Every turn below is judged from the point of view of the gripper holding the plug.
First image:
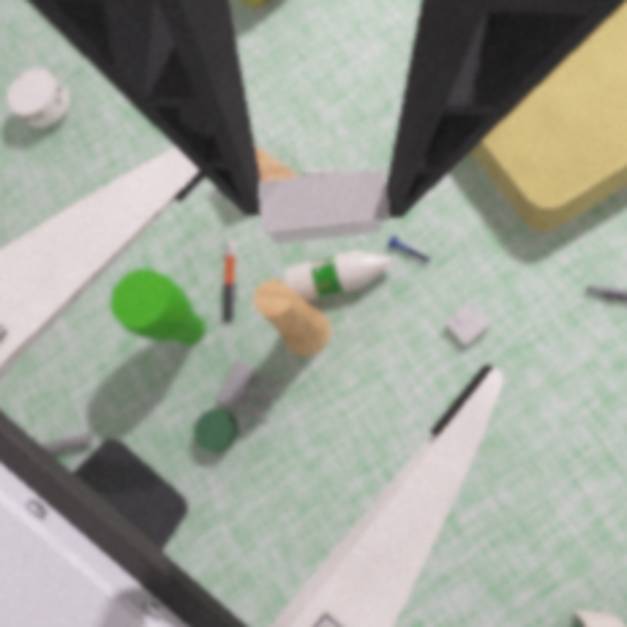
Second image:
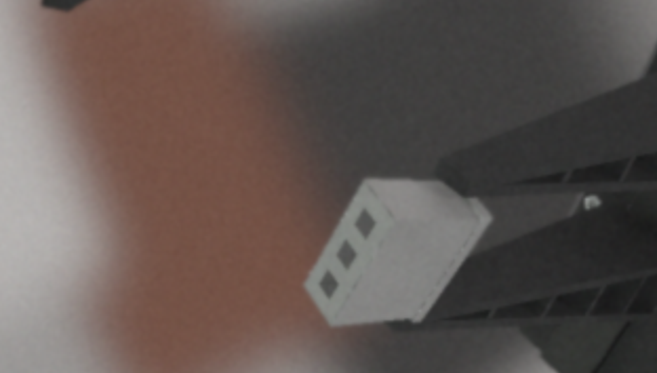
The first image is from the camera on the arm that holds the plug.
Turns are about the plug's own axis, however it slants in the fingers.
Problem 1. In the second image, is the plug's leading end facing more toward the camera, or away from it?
Toward
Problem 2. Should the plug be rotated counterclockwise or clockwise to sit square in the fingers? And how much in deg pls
Clockwise, 7°
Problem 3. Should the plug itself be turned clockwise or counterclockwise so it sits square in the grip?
Clockwise
